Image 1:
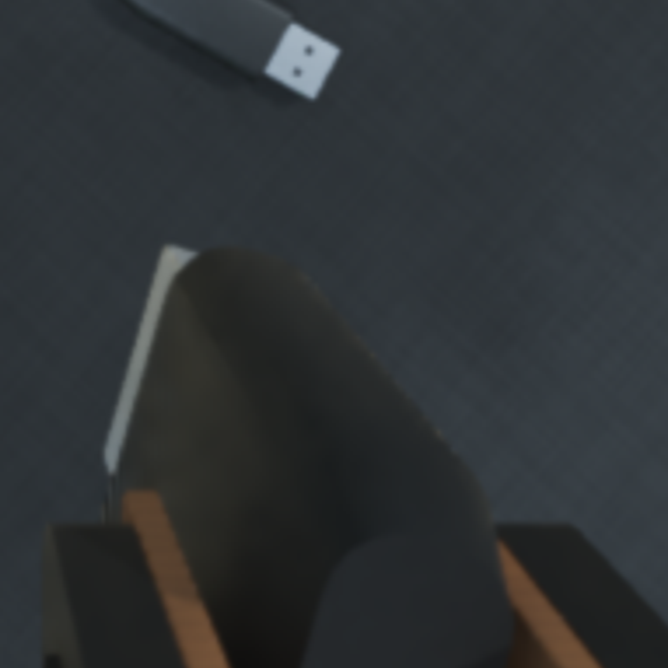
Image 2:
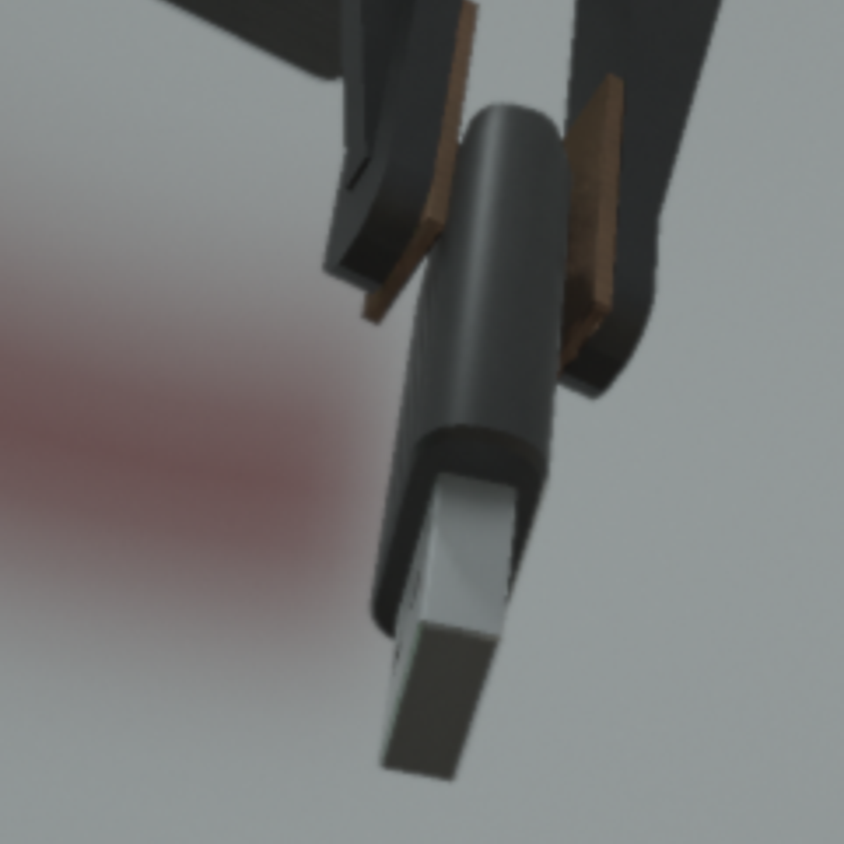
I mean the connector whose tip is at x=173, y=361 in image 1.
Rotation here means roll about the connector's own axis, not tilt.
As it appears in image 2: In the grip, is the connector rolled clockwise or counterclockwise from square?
Counterclockwise
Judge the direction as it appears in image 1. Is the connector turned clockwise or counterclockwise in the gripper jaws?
Clockwise
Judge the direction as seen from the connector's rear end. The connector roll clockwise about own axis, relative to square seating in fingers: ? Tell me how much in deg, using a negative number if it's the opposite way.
16.2
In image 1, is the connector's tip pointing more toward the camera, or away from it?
Away
